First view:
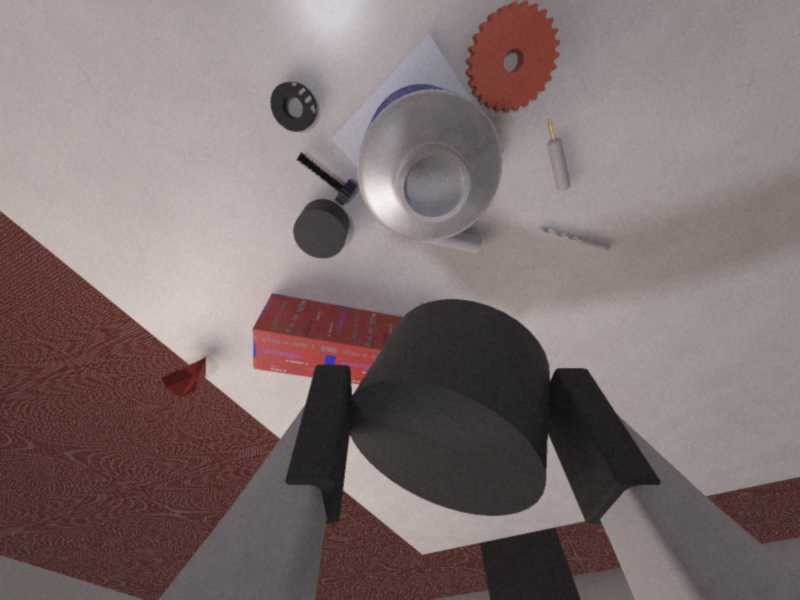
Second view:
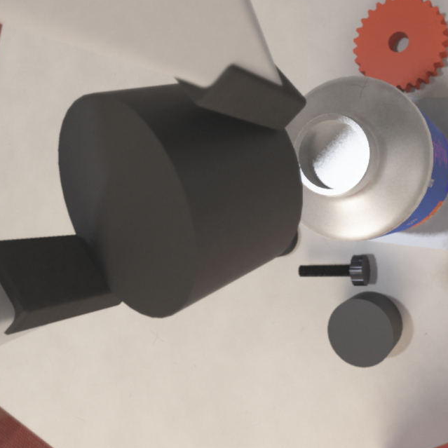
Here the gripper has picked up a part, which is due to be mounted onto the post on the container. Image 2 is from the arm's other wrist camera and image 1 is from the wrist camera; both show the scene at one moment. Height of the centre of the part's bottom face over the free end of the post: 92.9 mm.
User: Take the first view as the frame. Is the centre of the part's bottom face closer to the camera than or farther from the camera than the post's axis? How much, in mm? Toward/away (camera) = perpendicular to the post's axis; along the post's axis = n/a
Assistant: farther, 16.5 mm

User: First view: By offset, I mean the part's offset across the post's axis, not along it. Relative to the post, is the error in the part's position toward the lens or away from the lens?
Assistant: Away from the lens
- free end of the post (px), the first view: (434, 187)
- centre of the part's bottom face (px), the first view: (464, 364)
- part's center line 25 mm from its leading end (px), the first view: (436, 450)
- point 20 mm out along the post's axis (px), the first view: (439, 202)
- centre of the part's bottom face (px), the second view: (230, 175)
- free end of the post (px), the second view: (330, 154)
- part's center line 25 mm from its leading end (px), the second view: (123, 210)
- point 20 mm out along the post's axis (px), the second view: (311, 149)
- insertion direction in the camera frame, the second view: [0.39, -0.01, 0.92]
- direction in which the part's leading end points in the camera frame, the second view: [0.61, -0.29, 0.74]
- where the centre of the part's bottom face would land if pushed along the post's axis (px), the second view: (358, 187)
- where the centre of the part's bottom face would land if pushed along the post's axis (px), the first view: (430, 224)
